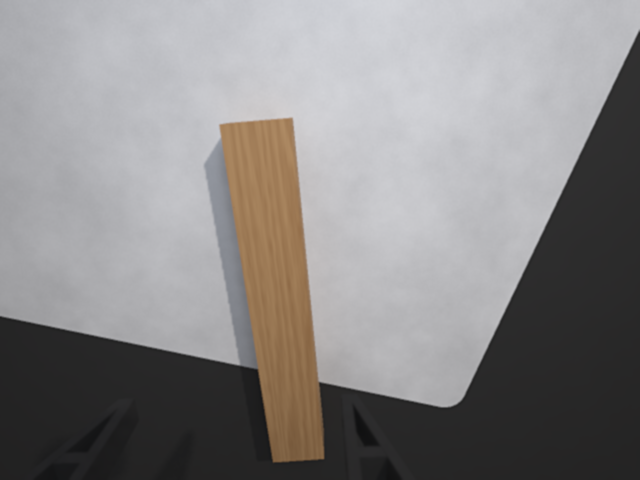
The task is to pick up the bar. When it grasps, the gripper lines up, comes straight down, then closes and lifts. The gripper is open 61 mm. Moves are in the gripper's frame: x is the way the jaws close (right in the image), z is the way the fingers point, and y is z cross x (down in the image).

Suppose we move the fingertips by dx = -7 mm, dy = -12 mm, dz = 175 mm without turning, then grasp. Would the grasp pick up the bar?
Yes.
